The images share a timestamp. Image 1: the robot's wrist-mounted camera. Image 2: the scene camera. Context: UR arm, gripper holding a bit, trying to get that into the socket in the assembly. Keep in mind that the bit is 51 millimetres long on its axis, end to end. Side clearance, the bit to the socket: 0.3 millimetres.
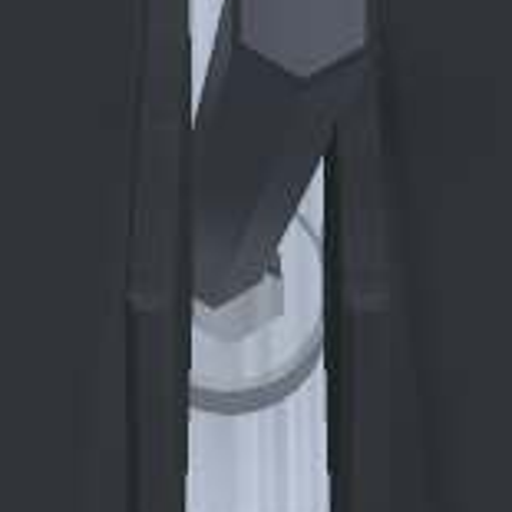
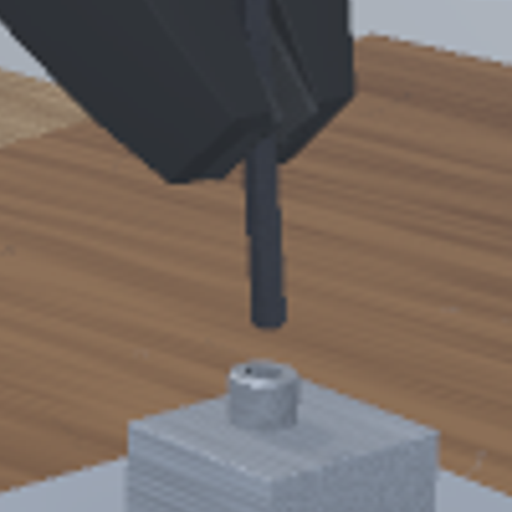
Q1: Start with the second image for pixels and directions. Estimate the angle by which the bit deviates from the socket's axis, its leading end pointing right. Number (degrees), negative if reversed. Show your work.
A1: Leading end at (269,326)
30 mm back along its center line: (256,100)
If it were straight, that would be at (280,101)
The difference has a component of 23.8 px left
At about 7.84 px/mm, that's 23.8 / 7.84 = 3.0 mm
Its back end leans asin(3.0 / 30) = 6° that way, so its leading end points right
Final answer: 6
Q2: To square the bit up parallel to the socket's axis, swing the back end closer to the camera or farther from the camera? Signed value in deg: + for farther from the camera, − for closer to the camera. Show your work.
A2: If it were straight, the bit would be seen about 72° from end-on
It's seen about 73° from end-on
Its back end leans 73 - 72 = 1° farther from the camera, so its leading end points closer to the camera
Final answer: -1
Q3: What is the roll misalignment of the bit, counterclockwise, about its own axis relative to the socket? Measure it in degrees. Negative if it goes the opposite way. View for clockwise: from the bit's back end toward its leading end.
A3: -1
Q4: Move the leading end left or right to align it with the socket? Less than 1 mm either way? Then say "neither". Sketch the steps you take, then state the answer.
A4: Leading end at (269,326), socket at (264,371)
Gap along the axis ≈ 6.1 mm
Pushed straight in, it lands at (267,370)
Its miss has a component of 3.0 px right
Scale that way ≈ 7.73 px/mm
Offset = 3.0 / 7.73 = 0.4 mm
Final answer: neither
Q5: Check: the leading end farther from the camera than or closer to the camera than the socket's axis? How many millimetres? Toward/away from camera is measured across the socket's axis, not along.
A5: farther, 0.4 mm
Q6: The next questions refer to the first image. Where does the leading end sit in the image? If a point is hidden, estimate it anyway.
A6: (214,255)
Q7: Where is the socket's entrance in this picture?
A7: (229,285)
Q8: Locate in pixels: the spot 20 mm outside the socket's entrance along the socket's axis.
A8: (224,176)
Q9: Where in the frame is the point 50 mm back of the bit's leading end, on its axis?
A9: (300,16)
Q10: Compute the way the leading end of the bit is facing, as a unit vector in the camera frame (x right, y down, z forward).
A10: [-0.06, 0.28, 0.96]
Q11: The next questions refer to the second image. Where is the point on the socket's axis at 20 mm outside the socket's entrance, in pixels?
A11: (271,223)
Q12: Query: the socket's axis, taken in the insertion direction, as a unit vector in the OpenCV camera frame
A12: [-0.04, 0.98, 0.21]
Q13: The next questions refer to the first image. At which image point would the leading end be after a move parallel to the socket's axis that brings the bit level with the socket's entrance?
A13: (215,285)
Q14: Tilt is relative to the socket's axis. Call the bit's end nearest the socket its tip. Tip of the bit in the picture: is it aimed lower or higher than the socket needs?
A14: higher
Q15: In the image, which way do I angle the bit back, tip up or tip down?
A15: Tip down
